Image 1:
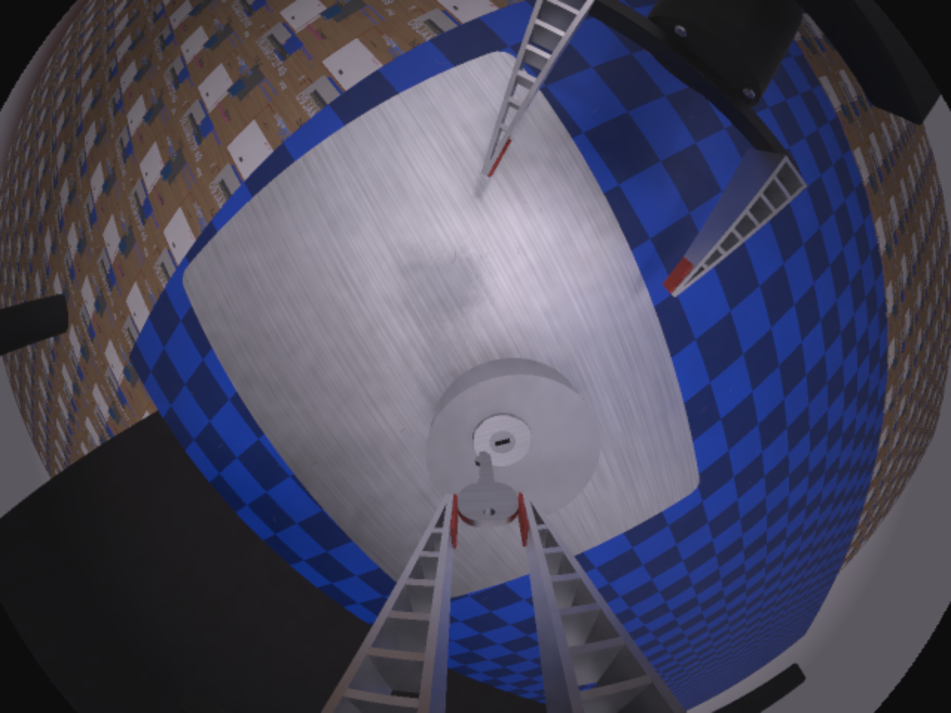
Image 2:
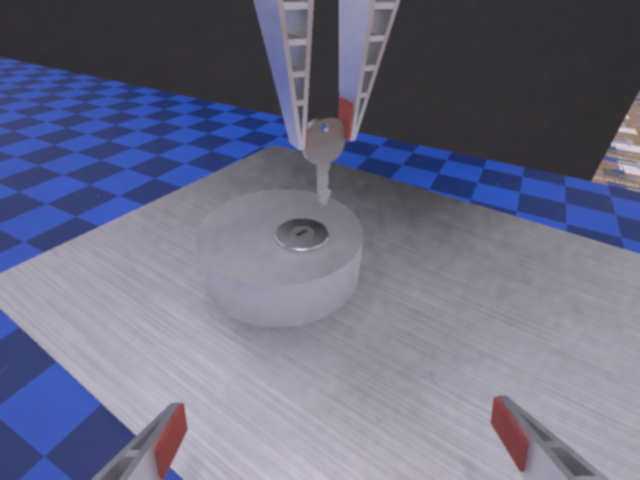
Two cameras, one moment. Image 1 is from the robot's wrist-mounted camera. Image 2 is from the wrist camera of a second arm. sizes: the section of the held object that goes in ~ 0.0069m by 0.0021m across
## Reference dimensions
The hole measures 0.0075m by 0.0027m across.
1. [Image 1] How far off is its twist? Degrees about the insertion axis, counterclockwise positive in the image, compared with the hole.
-14

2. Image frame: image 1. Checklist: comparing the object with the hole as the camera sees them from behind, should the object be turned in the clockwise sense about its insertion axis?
No

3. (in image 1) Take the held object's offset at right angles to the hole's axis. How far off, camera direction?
6.1 mm too close to the camera.

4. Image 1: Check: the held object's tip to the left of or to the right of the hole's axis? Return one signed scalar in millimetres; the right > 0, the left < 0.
-9.8

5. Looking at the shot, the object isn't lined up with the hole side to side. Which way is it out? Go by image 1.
Left

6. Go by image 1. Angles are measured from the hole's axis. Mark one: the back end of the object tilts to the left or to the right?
right

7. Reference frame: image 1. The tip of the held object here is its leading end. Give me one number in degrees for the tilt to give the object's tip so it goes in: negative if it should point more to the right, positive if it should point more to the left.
-2°
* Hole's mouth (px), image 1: (502, 442)
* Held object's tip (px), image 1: (481, 453)
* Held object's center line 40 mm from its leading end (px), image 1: (489, 516)
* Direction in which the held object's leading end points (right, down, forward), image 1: [-0.05, -0.27, 0.96]
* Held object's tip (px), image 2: (324, 203)
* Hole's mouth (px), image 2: (302, 232)
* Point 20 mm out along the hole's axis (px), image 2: (301, 200)
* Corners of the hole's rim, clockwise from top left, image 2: (295, 234), (305, 229), (308, 231), (298, 236)
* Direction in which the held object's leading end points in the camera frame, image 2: [0.01, 0.79, 0.61]
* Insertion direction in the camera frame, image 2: [-0.03, 0.80, 0.60]
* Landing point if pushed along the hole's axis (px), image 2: (323, 232)
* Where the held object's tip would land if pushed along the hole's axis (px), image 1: (481, 433)
